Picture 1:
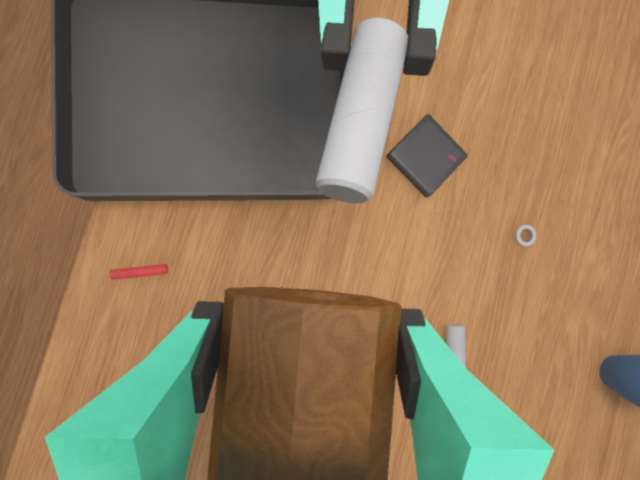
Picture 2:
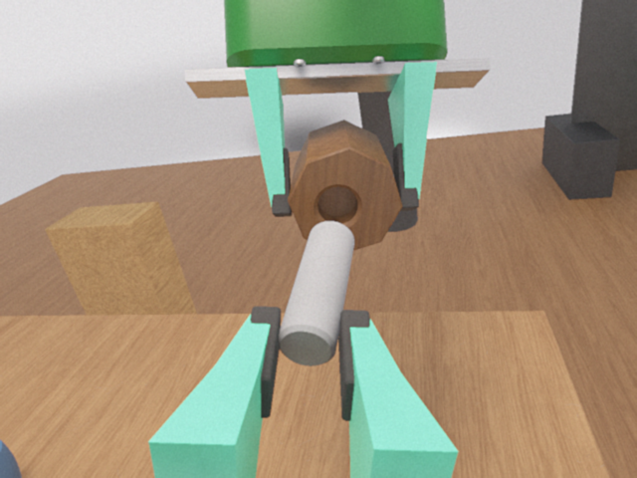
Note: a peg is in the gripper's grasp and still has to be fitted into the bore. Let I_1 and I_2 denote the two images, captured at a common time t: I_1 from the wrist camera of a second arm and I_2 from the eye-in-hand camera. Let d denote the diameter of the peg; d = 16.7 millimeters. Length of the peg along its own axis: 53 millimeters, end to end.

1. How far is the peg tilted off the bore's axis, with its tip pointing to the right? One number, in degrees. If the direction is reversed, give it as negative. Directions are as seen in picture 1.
-9
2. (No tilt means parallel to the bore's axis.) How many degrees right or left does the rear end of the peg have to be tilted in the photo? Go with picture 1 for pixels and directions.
9° left.
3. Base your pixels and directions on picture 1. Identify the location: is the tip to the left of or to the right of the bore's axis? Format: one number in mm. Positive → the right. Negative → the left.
2.9
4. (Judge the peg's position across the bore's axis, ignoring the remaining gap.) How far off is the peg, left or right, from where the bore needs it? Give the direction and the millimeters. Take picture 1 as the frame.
2.9 mm right
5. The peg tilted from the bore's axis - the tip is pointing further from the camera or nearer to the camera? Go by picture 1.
nearer
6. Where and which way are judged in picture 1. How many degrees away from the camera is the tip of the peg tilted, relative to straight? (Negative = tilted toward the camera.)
-10°
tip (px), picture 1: (343, 194)
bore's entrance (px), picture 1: (323, 295)
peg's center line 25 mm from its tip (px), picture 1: (362, 115)
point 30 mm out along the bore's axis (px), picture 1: (333, 189)
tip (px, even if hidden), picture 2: (332, 238)
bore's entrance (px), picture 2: (338, 207)
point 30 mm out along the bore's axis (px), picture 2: (340, 238)
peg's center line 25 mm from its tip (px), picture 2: (321, 282)
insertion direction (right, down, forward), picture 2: [-0.01, -0.44, 0.90]
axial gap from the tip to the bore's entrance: 29.0 mm
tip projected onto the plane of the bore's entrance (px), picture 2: (331, 208)
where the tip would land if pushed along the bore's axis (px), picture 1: (334, 296)
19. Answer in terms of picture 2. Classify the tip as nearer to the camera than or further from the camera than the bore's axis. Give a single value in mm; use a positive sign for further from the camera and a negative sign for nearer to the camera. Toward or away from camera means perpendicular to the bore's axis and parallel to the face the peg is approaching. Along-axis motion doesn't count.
0.3
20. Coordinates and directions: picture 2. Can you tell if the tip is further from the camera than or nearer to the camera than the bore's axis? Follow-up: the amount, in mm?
0.3 mm further
